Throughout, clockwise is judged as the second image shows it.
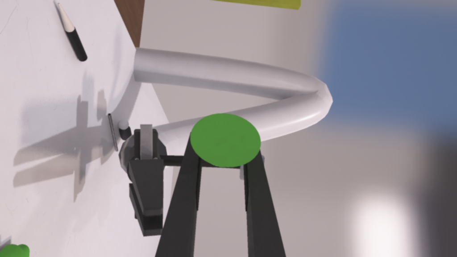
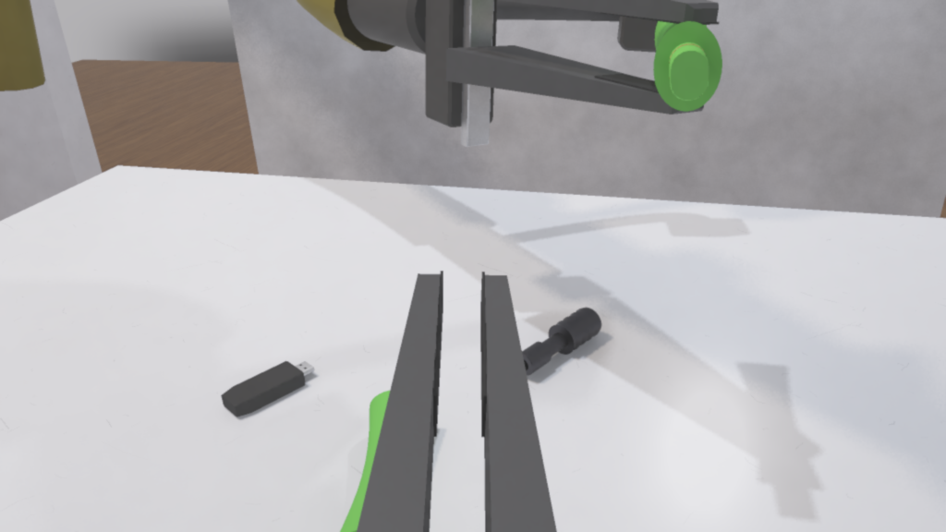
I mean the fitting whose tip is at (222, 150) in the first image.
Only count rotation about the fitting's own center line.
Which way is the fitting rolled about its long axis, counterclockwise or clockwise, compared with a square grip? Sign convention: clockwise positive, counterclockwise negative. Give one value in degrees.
-8.0
